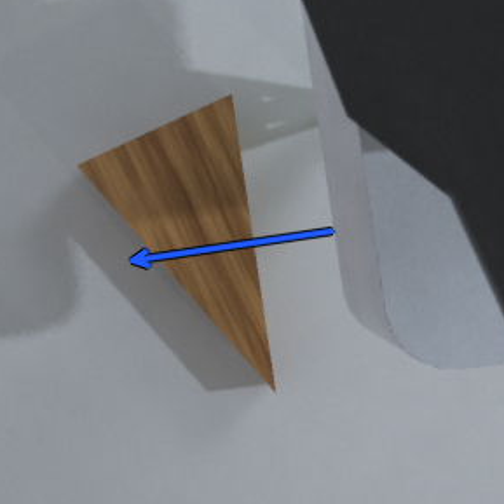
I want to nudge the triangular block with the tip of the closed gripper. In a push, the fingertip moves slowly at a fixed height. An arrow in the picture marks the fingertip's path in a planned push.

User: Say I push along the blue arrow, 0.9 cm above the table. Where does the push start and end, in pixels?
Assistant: From [331, 231] to [133, 260]

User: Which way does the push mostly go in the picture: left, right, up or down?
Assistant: left

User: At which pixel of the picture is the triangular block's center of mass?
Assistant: [194, 217]

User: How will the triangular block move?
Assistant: It slides, and turns clockwise by about 30° (seen from above).
